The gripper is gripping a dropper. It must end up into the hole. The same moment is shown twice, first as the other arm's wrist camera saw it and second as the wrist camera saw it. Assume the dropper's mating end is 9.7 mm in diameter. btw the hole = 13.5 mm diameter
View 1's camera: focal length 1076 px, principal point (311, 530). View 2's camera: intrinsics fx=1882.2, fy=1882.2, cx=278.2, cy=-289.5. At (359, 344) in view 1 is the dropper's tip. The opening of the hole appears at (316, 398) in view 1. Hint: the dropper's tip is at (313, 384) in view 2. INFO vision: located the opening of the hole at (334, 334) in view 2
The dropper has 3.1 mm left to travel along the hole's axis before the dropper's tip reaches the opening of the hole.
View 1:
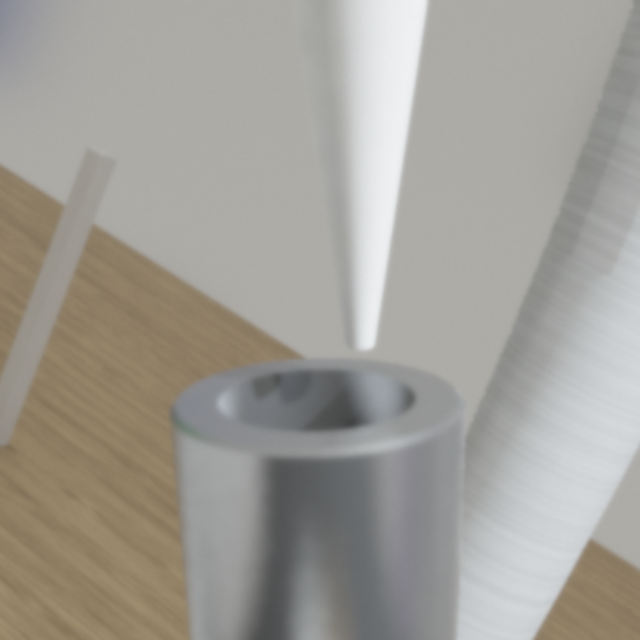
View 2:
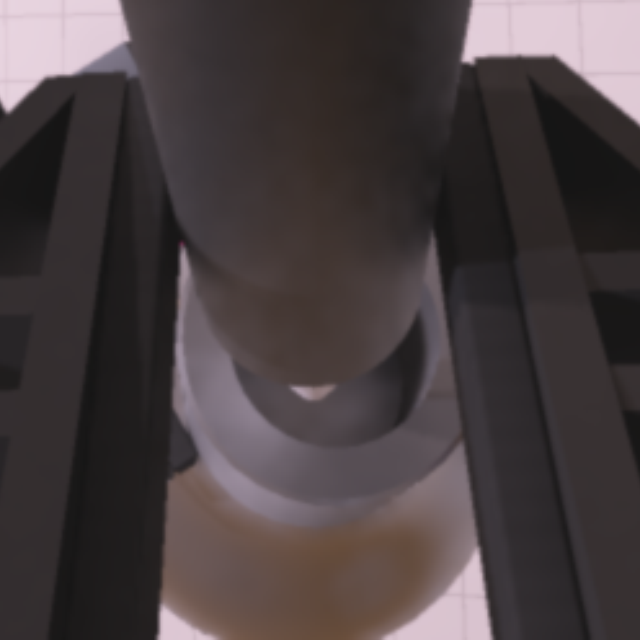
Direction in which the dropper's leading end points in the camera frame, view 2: [0.02, 0.50, 0.86]

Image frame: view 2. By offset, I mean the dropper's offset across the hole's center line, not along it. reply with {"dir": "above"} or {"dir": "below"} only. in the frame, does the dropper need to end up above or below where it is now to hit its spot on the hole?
{"dir": "above"}

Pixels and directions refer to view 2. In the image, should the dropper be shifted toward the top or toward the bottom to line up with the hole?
Toward the top
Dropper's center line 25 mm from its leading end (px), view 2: (309, 285)
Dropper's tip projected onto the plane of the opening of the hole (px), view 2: (311, 389)
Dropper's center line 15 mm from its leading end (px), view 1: (359, 113)

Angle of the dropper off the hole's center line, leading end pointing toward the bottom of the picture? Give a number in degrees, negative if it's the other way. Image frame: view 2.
5

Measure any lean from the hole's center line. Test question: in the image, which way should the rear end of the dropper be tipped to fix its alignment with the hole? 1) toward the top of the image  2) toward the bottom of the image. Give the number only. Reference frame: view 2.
2
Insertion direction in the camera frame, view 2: [-0.03, 0.44, 0.90]

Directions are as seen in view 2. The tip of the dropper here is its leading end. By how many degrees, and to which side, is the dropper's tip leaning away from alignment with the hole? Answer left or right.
3 degrees, right

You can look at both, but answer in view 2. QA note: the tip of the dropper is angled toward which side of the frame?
Right
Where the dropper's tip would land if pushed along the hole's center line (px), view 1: (359, 387)
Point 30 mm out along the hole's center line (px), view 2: (369, 250)

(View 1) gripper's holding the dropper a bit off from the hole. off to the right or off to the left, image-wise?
to the right

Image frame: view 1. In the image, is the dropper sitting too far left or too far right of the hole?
Right
